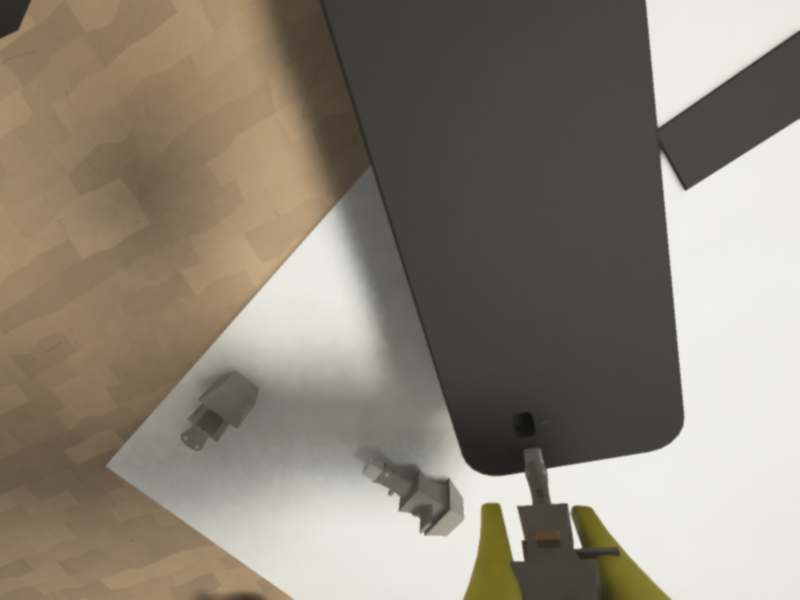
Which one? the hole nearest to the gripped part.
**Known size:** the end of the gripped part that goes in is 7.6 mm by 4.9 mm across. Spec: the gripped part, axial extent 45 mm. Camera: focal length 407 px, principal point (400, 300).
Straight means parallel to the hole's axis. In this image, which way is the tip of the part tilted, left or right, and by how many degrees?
Right, 4.7 degrees
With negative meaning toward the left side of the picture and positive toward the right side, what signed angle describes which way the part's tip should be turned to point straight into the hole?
-4.7°
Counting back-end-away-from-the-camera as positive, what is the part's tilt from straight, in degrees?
5.2 degrees
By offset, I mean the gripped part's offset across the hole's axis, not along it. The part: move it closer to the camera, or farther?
Closer
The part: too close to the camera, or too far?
Too far
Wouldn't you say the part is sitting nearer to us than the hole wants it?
No
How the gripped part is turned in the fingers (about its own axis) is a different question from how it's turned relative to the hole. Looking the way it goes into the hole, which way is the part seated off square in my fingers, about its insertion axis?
Counterclockwise
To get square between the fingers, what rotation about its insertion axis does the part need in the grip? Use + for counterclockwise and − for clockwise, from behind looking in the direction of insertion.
-14.9°
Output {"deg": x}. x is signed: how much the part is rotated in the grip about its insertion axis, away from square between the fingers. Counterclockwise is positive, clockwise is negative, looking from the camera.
{"deg": 14.9}
